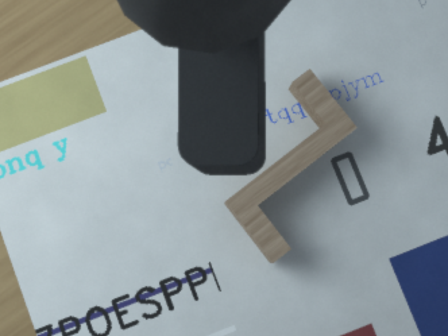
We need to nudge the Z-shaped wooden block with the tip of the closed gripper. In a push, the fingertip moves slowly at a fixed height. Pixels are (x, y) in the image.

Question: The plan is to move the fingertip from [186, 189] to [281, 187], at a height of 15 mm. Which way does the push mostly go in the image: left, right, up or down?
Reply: right

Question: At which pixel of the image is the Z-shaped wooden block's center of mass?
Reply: [289, 166]

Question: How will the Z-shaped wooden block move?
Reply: It slides, and turns counterclockwise by about 25° (seen from above).
